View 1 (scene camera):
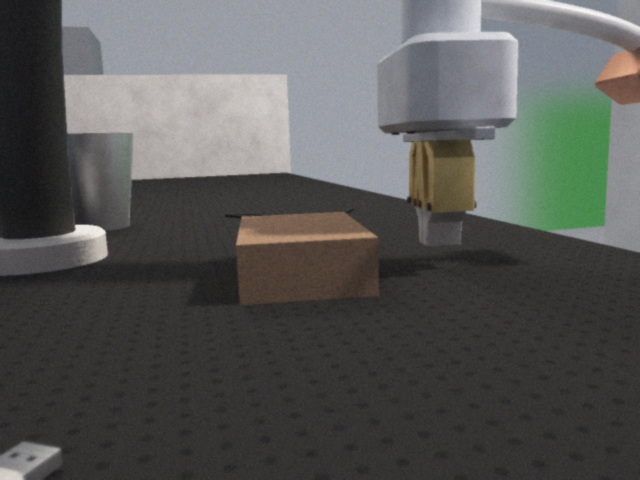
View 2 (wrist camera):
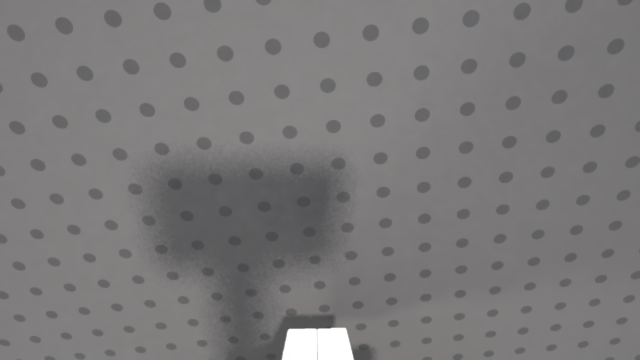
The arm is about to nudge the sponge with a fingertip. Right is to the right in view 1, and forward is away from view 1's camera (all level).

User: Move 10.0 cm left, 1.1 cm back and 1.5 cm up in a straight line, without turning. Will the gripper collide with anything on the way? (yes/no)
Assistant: yes
